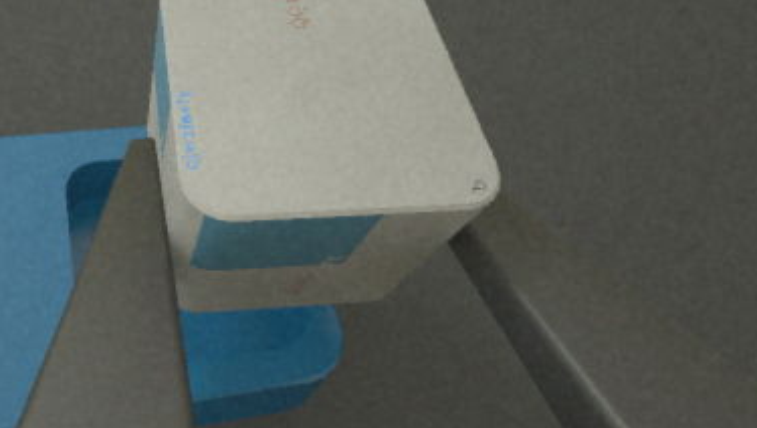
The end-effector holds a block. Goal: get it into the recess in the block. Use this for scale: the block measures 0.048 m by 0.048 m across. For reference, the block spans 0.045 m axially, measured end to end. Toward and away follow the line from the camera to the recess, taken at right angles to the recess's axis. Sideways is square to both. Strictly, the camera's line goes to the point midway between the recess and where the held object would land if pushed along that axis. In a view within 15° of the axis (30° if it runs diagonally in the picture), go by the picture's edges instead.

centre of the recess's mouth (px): (180, 245)
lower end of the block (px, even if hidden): (262, 192)
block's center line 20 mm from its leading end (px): (282, 148)
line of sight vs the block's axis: 28°
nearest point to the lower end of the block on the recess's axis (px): (192, 202)
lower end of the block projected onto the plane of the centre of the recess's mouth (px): (245, 235)
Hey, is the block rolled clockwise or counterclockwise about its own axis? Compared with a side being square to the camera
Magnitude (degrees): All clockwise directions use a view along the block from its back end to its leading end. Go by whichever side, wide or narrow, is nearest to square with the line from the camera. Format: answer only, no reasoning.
32° counterclockwise
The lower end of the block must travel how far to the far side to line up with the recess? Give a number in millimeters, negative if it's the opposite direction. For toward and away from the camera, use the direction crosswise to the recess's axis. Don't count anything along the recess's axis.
-9
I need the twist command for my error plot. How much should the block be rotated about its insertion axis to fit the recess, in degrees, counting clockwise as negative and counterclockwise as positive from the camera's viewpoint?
5°
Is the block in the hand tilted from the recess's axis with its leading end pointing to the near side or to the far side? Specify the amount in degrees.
7° to the far side
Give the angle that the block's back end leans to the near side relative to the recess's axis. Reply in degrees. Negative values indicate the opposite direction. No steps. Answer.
7
